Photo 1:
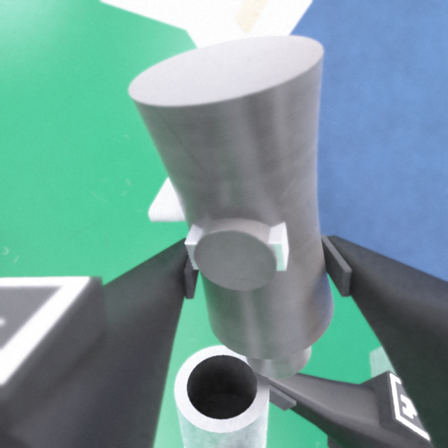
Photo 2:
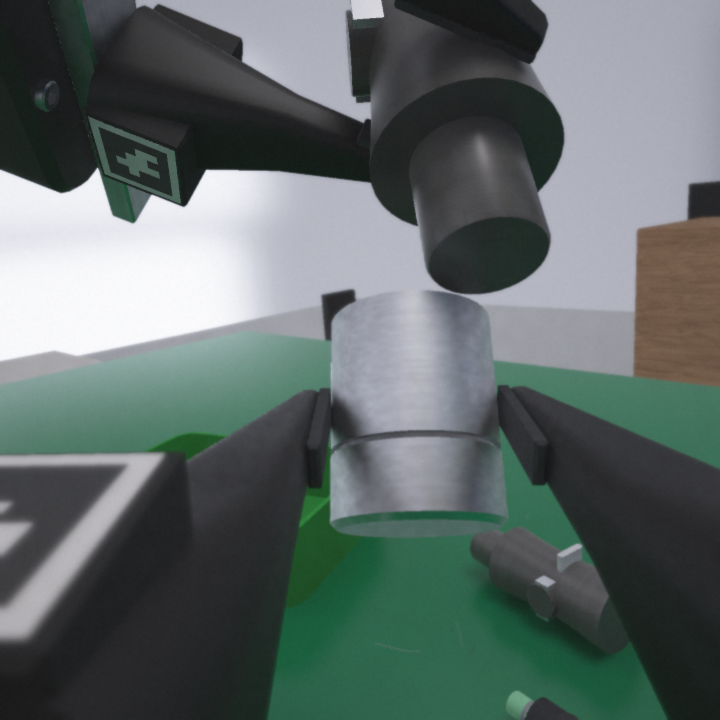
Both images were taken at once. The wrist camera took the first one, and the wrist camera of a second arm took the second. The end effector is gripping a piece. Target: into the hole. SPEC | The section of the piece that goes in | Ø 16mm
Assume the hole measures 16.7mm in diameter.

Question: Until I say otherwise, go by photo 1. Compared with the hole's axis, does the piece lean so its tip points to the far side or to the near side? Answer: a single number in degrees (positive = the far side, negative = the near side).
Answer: 3
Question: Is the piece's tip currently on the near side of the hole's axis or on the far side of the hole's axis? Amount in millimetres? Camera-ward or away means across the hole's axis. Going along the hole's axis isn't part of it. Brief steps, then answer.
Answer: Photo 1: tip at (277, 349), hole at (222, 384)
Photo 2: tip at (488, 258), hole at (409, 326)
Let g be the gap along the axis, d the offset away from photo 1's camera, and s the offset to the right in photo 1
s ≈ 13.1 mm
In photo 1 it looks 7.1 mm out along the axis: 0.54 g + 0.84 d - 0.1 s = 7.1
In photo 2 it looks 8.1 mm out along the axis: 0.91 g - 0.09 d + 0.4 s = 8.1
Solving: g = 3.9 mm, d = 7.5 mm
So: 7.5 mm to the far side
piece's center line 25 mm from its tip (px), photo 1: (264, 278)
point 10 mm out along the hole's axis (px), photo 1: (220, 358)
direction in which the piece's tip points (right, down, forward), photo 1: [0.19, 0.78, 0.60]
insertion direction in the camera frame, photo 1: [0.03, 0.82, 0.58]
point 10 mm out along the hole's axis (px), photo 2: (407, 264)
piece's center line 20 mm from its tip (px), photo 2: (462, 149)
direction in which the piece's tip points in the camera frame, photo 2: [0.08, 0.86, -0.50]
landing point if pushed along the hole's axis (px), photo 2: (491, 285)
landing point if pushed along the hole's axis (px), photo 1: (276, 359)
